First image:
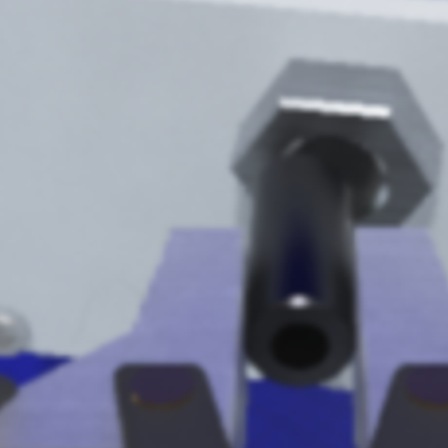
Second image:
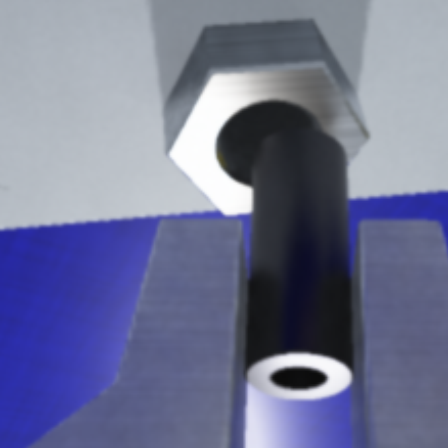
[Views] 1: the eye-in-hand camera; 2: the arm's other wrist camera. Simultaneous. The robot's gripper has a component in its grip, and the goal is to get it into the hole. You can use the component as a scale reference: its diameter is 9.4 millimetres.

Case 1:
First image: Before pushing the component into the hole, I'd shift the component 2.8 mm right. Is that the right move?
No. Tilt the component's tail end 7 deg left and 9 deg away from the camera, pivoting on its tip. Then make that move, and push it straight in.
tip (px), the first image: (300, 194)
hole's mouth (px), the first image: (331, 180)
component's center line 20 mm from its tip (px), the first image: (300, 318)
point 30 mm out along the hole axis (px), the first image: (284, 407)
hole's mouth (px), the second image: (269, 147)
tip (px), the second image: (300, 162)
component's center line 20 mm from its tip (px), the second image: (299, 338)
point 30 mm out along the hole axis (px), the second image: (314, 396)
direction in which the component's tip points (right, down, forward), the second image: [0.01, -0.89, 0.46]
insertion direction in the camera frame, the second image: [-0.14, -0.81, 0.57]
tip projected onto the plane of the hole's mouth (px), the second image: (296, 144)
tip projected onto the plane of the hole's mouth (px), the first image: (303, 177)
